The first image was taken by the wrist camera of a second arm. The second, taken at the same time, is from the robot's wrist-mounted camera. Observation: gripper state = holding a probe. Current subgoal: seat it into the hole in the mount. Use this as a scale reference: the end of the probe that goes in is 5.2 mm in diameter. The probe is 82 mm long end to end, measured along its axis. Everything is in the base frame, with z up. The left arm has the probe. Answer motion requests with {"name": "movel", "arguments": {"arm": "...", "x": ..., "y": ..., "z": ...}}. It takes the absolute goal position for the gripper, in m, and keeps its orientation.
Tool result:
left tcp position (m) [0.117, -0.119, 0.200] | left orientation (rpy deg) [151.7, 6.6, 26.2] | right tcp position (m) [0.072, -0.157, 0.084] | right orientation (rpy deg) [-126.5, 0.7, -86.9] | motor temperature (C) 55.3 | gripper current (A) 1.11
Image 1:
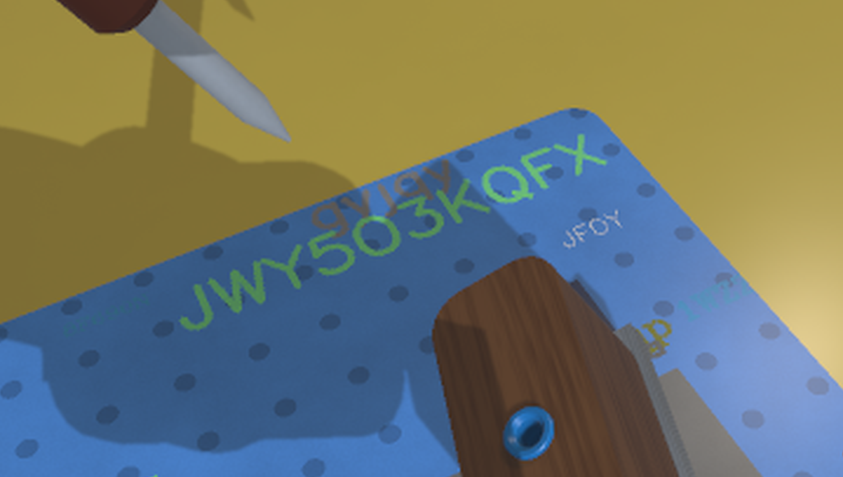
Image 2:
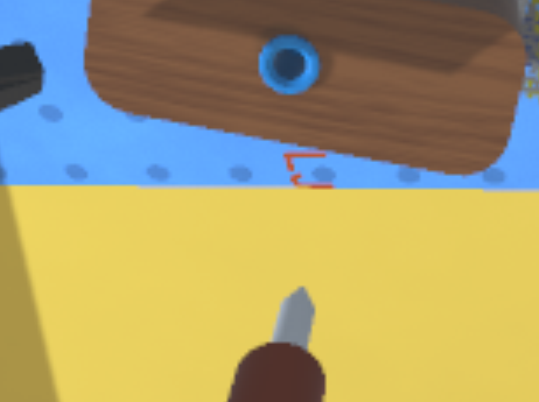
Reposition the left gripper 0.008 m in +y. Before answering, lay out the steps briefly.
Now at [0.117, -0.119, 0.200]
Move by [0.000, 0.008, 0.000]
x: 0.117 + 0.000 = 0.117
y: -0.119 + 0.008 = -0.111
z: 0.200 + 0.000 = 0.200
So: {"name": "movel", "arguments": {"arm": "left", "x": 0.117, "y": -0.111, "z": 0.200}}
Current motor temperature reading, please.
55.3 C
